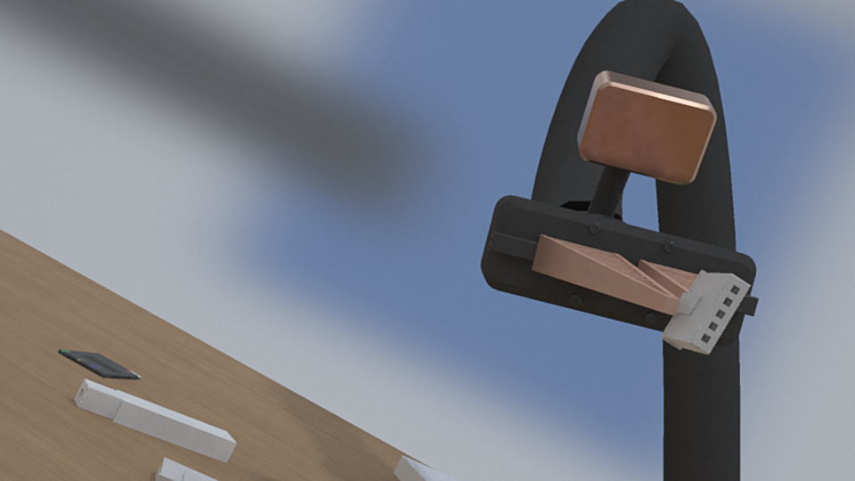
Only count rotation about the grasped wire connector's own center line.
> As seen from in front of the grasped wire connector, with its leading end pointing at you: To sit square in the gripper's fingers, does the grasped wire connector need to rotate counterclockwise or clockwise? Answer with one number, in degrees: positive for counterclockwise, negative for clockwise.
+18

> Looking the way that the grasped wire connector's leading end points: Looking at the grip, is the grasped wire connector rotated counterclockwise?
Yes

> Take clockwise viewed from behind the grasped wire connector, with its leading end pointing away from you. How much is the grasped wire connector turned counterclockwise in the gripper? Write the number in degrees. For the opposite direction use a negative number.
+18

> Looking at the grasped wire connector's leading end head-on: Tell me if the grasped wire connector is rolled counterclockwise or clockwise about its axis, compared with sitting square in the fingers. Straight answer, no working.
Clockwise
